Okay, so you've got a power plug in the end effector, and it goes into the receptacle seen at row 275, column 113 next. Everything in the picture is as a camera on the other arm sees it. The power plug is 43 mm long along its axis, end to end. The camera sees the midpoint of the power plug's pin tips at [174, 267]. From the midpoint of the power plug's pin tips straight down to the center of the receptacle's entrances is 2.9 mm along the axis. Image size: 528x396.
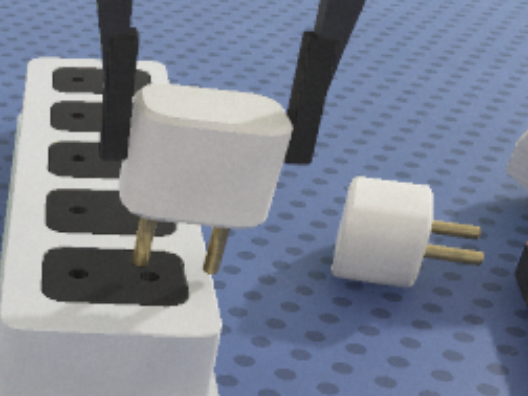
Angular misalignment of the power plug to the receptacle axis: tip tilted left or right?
left
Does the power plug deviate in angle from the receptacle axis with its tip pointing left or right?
left
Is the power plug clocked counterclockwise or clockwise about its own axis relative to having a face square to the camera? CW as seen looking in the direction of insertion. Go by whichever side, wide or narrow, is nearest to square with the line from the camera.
counterclockwise
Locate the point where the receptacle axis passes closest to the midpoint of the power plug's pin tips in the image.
[114, 265]
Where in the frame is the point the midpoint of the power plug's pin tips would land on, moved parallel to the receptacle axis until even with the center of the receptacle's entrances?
[173, 277]
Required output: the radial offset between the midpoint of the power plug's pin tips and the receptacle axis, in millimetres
15.8
